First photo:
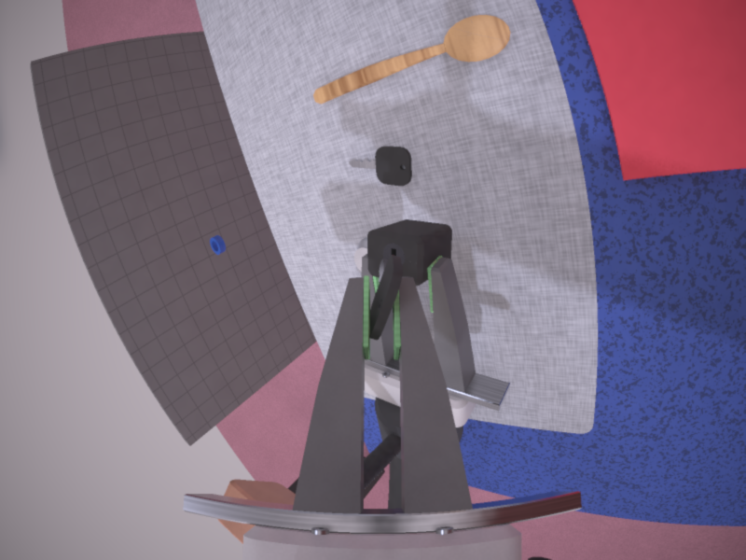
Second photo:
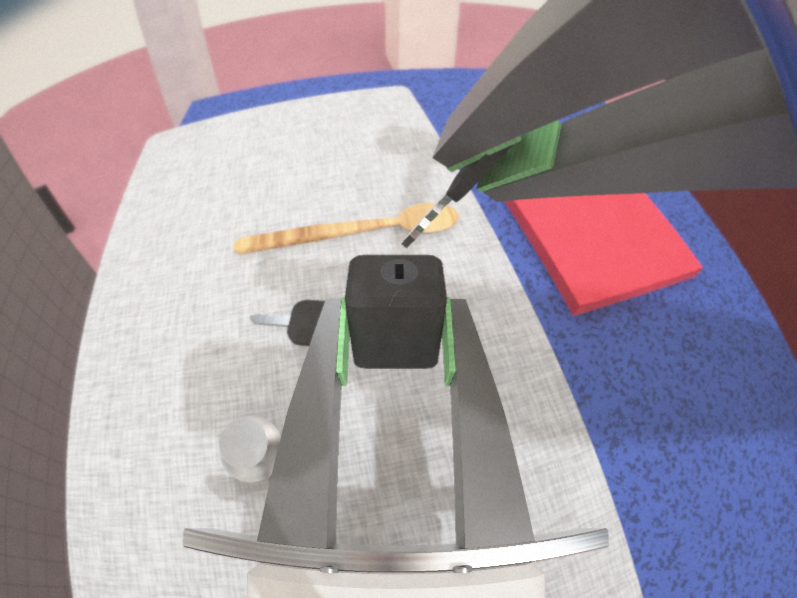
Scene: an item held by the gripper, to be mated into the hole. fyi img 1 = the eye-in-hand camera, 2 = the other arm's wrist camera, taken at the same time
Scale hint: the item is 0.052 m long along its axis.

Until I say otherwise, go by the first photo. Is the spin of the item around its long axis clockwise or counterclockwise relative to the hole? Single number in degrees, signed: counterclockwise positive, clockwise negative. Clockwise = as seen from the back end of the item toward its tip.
-20
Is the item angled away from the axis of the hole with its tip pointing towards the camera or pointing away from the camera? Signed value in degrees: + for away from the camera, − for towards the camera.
30
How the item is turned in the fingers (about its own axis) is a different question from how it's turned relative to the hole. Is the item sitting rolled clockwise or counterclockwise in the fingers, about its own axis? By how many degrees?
clockwise, 20°
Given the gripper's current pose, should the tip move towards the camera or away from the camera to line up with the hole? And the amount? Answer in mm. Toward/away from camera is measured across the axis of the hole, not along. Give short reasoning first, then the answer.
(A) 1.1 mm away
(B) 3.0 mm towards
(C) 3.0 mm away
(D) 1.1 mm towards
The first photo: tip at (383, 263), hole at (393, 255)
The second photo: tip at (404, 244), hole at (399, 271)
Let g be the gap along the axis, d the offset away from the first photo's camera, and s the offset downward in the first photo
s ≈ 1.2 mm
In the first photo it looks 5.9 mm out along the axis: 0.58 g + 0.81 d = 5.9
In the second photo it looks 8.3 mm out along the axis: 0.74 g - 0.33 d - 0.58 s = 8.3
Solving: g = 11.7 mm, d = -1.1 mm
Answer: A
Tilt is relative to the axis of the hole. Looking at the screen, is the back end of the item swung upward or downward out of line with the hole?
downward
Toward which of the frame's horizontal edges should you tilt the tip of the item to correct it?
Toward the bottom edge
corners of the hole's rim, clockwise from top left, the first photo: (391, 248), (396, 249), (396, 263), (391, 262)
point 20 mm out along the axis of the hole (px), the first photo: (369, 266)
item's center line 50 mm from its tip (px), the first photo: (384, 310)
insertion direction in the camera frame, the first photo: [0.58, -0.28, 0.76]
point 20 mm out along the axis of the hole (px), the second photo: (399, 221)
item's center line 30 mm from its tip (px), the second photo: (467, 175)
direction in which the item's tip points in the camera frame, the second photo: [-0.56, 0.57, 0.60]
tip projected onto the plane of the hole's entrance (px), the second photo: (404, 272)
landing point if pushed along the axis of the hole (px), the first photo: (396, 257)
